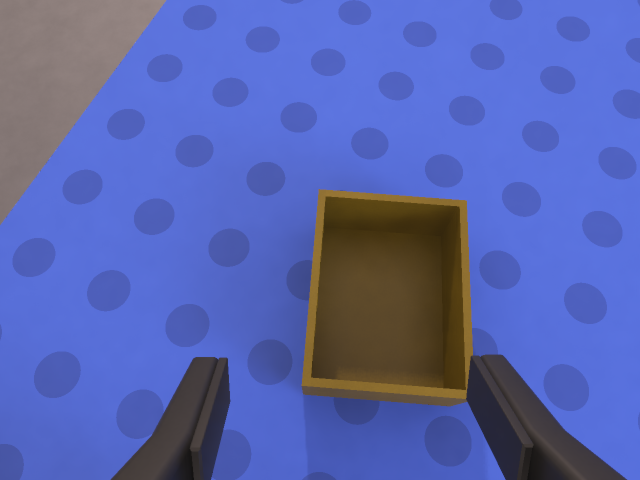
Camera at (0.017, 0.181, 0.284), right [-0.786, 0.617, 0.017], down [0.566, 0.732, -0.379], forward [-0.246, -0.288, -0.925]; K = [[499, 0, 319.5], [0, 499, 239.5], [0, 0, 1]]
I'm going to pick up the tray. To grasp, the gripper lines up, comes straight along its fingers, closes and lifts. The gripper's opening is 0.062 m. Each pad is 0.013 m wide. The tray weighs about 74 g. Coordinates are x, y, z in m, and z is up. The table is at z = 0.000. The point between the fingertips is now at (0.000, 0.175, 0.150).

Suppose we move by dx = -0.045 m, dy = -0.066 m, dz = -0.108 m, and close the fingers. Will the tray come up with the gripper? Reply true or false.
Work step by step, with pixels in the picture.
Open fingertips: (261, 245) and (380, 244)
Their height above the table: 0.042 m
Way in: clear.
The fingers overlap it by 0.008 m from their tips.
Width at the pads: 0.004 m
Once gripped, the pads press on it head-on.
Weight: about 74 g
Center of mass: (383, 300)
The pads can hold that.
Answer: true
